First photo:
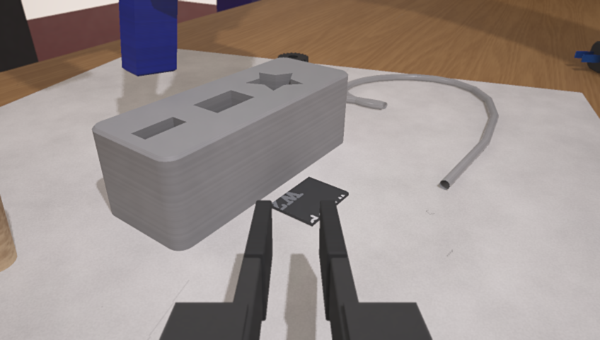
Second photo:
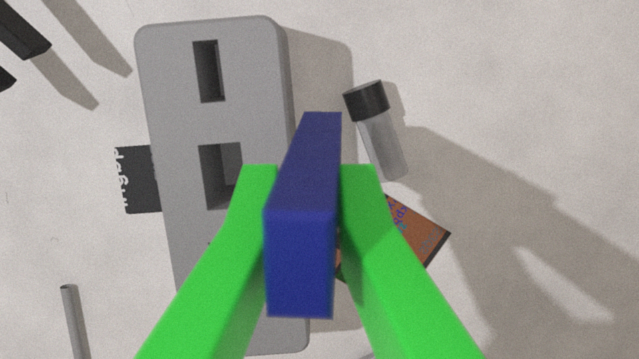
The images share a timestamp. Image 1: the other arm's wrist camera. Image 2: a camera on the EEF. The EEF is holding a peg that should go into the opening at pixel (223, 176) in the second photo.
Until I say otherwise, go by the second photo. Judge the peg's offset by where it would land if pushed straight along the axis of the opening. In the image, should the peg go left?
Yes

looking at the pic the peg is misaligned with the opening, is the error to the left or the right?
to the right

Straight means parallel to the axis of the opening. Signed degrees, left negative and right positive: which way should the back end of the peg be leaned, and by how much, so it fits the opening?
+4°

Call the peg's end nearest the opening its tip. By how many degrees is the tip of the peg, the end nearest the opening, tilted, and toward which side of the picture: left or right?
4° to the right

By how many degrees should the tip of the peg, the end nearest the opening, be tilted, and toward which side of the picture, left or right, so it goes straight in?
4° to the left

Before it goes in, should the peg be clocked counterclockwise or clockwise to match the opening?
counterclockwise

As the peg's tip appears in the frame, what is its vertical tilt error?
Tip tilted up

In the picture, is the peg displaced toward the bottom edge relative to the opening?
No

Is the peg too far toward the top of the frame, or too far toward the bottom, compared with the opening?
Too far toward the top
